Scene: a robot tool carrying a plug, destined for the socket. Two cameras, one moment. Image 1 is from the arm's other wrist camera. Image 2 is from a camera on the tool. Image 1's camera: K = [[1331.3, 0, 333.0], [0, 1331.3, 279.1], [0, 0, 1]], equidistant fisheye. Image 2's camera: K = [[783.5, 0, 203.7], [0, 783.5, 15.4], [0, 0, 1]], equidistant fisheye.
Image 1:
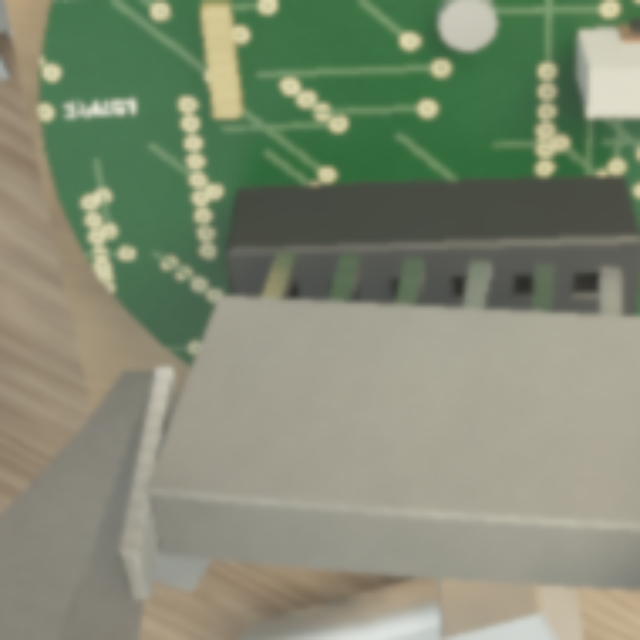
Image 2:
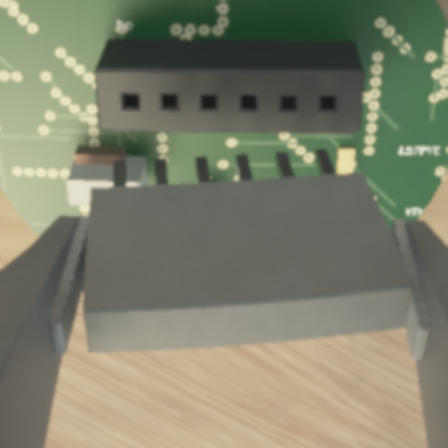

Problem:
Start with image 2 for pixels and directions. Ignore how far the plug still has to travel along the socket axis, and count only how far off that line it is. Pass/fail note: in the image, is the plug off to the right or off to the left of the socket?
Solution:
Off to the left

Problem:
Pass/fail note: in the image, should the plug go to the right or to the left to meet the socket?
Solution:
To the right

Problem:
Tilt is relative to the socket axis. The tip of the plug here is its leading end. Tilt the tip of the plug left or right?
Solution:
Right

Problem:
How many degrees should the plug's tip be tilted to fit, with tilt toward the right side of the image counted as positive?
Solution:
8°

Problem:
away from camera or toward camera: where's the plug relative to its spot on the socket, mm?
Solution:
away from camera, 6 mm

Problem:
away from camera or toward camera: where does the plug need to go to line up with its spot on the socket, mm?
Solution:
toward camera, 6 mm

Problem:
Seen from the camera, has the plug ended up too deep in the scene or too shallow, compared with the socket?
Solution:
Too deep
